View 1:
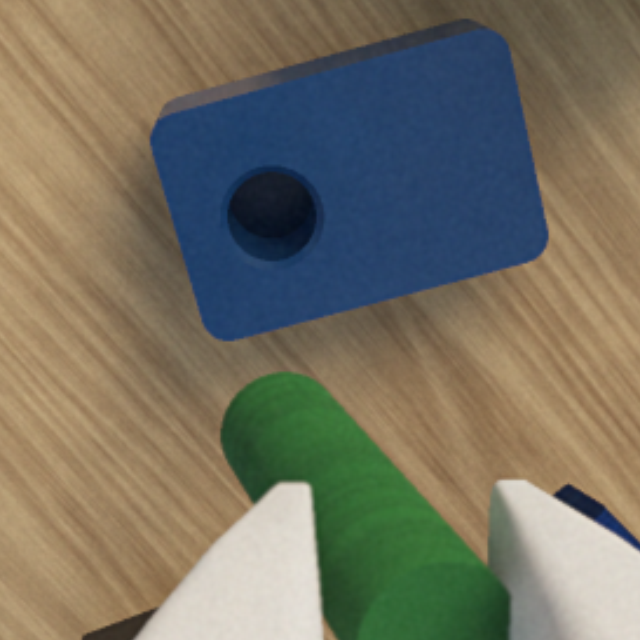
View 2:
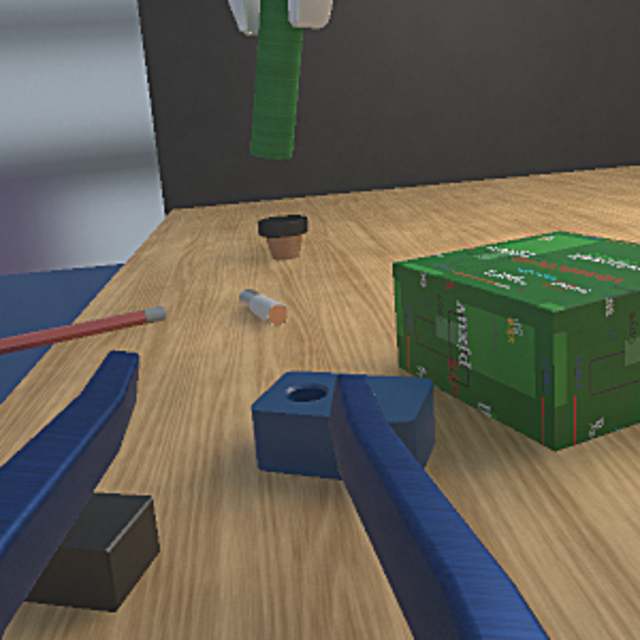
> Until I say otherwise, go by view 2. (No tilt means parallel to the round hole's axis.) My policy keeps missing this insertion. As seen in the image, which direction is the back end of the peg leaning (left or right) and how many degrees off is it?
Right, 10 degrees
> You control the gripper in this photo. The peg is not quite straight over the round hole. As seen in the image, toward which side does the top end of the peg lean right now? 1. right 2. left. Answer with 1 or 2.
1
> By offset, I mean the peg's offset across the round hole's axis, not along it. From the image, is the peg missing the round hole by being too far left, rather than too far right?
Yes
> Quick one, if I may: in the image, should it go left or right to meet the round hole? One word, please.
right
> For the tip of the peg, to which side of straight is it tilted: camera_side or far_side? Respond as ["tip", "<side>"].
["tip", "far_side"]
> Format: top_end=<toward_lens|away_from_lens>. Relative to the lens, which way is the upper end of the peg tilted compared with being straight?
top_end=toward_lens
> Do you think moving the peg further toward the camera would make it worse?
Yes
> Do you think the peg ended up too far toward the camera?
Yes
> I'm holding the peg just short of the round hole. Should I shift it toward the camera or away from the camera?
I should shift it away from the camera.
